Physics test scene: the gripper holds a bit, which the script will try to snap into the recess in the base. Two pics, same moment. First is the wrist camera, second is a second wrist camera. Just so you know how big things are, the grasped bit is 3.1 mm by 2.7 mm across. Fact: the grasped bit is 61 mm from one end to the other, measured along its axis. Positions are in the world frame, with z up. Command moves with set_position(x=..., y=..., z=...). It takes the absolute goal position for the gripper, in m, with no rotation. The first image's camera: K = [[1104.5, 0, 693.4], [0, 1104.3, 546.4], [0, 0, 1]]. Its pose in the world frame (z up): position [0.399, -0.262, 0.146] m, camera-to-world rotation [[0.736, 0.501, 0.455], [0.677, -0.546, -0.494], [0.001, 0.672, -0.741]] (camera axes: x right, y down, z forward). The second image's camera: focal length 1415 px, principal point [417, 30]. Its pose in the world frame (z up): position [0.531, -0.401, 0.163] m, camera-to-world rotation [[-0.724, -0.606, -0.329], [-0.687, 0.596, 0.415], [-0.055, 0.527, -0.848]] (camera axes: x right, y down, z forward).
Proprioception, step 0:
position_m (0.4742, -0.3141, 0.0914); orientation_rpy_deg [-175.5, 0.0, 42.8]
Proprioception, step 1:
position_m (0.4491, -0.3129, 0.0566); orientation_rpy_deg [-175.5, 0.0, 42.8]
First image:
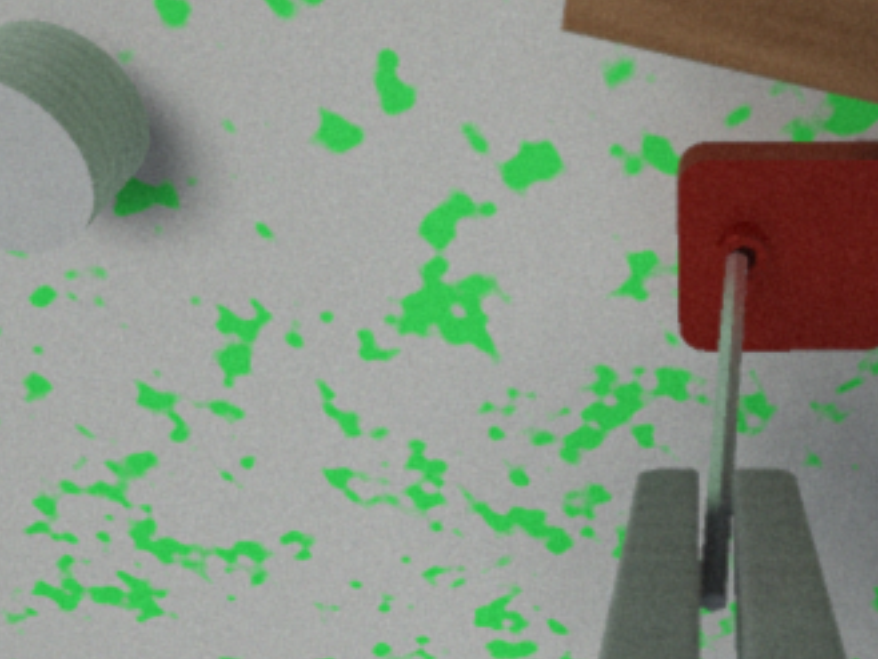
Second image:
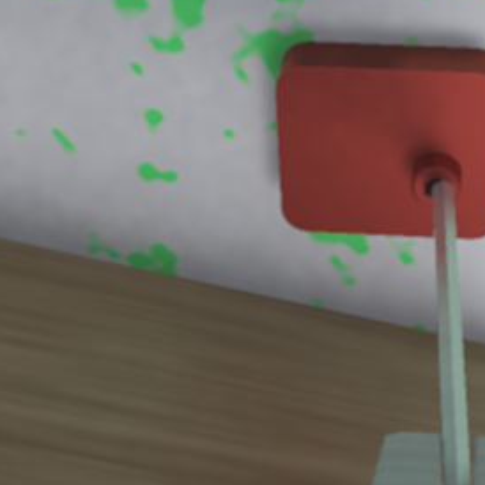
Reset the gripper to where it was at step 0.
set_position(x=0.4742, y=-0.3141, z=0.0914)
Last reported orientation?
[-175.5, 0.0, 42.8]
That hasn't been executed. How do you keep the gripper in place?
set_position(x=0.4491, y=-0.3129, z=0.0566)
